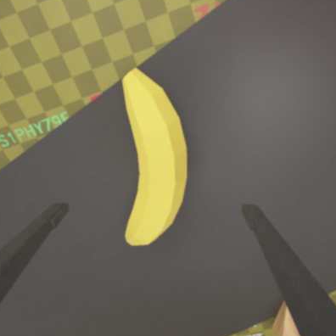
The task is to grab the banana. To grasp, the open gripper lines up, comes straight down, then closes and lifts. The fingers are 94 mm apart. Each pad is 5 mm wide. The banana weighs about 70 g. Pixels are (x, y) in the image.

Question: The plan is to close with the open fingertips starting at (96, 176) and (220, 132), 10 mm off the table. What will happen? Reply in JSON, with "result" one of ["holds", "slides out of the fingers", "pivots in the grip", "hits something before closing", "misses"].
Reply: {"result": "holds"}
